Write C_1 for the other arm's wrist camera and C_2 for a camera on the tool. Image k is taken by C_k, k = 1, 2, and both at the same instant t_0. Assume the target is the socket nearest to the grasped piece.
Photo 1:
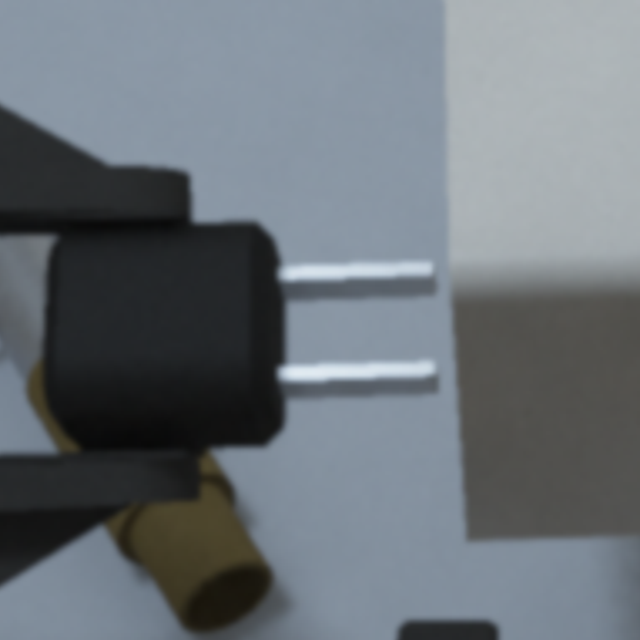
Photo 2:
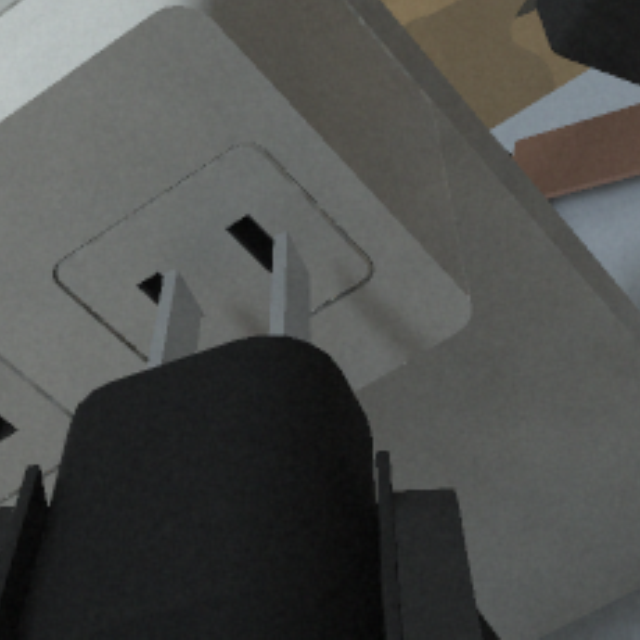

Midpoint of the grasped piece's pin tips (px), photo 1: (437, 328)
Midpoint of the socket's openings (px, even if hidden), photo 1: (457, 305)
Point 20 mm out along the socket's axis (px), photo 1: (290, 310)
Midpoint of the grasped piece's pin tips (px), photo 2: (237, 271)
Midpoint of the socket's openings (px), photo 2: (214, 272)
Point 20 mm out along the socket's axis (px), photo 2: (196, 424)
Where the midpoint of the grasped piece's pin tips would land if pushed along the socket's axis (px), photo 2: (239, 255)
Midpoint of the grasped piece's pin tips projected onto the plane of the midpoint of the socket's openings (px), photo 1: (457, 328)
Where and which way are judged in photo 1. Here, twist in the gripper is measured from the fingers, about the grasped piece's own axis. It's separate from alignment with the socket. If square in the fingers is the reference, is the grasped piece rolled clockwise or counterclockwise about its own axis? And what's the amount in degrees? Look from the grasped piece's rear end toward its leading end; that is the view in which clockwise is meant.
Counterclockwise, 20.3°
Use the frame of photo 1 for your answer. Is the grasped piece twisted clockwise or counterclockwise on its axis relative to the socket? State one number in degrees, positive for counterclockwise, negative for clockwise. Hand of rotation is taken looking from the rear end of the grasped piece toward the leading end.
-15.1
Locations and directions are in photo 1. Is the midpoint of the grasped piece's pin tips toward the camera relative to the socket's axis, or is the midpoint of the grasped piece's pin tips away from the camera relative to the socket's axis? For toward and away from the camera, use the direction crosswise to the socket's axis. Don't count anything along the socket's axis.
Toward
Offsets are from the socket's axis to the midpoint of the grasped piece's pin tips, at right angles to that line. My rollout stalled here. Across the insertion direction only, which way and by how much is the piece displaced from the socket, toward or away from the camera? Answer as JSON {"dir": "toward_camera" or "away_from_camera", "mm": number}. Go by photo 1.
{"dir": "toward_camera", "mm": 2}
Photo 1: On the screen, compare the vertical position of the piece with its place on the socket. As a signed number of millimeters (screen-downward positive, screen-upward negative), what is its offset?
+3 mm
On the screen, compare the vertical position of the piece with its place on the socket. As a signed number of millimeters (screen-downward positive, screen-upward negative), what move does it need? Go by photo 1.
-3 mm
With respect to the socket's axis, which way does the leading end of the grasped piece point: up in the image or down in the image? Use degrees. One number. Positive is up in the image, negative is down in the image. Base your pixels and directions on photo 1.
0.0
